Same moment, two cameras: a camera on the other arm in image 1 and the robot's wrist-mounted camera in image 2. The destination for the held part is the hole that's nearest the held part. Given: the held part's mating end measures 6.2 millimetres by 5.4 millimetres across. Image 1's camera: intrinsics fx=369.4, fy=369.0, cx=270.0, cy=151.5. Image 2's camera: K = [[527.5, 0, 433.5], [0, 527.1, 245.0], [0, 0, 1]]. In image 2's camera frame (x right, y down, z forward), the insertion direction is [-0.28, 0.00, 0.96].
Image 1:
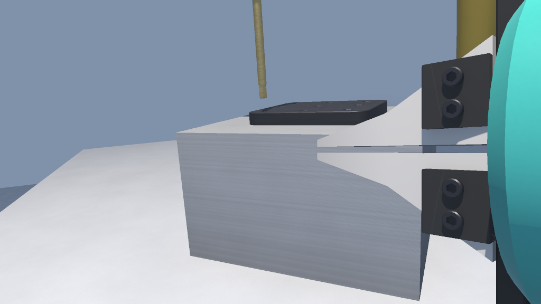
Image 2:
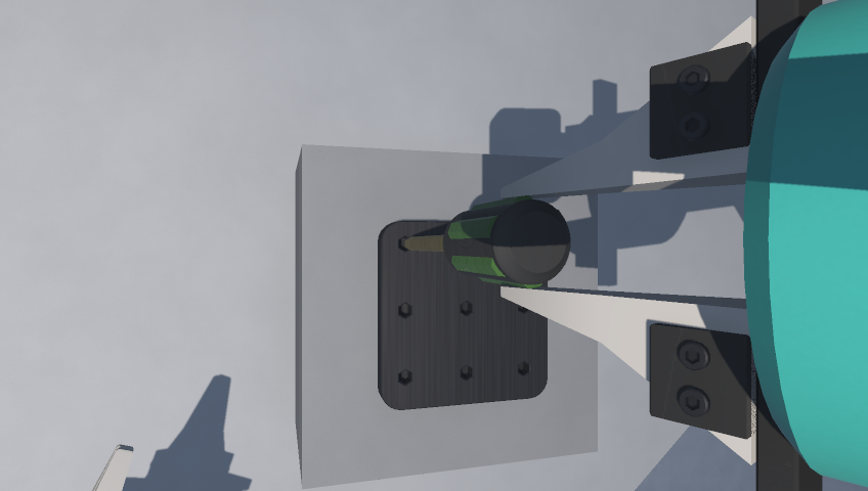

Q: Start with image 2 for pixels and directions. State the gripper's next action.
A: It's lined up and straight, so push it straight in.

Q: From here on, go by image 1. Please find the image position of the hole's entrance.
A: (264, 110)

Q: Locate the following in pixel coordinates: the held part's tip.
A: (263, 98)

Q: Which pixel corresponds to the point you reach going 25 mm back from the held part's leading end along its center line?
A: (261, 63)

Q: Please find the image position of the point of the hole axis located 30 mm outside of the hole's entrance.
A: (261, 70)

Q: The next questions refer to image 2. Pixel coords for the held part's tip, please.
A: (410, 243)

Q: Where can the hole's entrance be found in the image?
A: (405, 243)

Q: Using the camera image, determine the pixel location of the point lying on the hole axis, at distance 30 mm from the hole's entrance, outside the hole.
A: (422, 243)

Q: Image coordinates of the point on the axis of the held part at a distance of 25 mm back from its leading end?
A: (425, 243)

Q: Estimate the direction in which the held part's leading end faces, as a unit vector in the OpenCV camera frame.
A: [-0.28, 0.00, 0.96]

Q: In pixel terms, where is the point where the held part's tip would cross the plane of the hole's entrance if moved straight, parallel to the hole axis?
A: (405, 243)

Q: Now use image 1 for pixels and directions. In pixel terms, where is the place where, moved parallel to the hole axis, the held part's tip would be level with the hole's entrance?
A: (264, 110)
